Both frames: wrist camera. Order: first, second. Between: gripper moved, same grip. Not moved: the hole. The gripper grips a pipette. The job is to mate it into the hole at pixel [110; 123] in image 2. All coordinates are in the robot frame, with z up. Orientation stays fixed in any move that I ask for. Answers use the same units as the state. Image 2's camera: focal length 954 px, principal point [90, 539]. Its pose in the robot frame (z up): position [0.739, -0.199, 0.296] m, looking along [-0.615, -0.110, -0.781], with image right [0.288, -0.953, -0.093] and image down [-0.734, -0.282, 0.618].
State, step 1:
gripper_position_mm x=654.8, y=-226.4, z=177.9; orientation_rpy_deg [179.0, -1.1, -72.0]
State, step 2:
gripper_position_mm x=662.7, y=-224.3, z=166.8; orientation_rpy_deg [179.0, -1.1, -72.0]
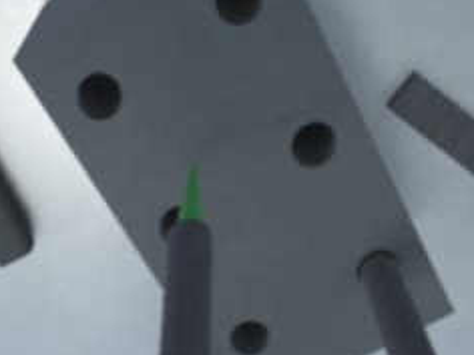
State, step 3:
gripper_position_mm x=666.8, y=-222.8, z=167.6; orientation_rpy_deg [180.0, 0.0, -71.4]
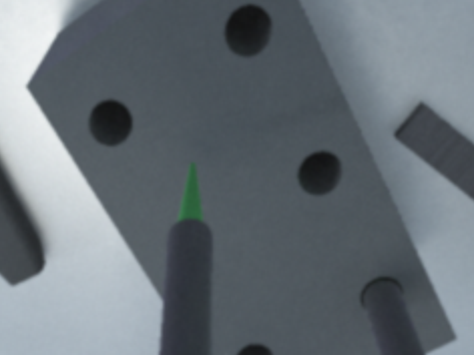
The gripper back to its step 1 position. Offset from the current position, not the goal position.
x=-12.0, y=-3.6, z=10.3
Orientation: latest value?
[180.0, 0.0, -71.4]
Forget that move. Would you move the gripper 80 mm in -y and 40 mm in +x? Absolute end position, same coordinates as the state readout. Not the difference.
x=706.8, y=-302.8, z=167.6
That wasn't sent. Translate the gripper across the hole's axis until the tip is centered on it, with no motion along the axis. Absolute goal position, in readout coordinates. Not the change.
x=667.2, y=-203.7, z=167.6
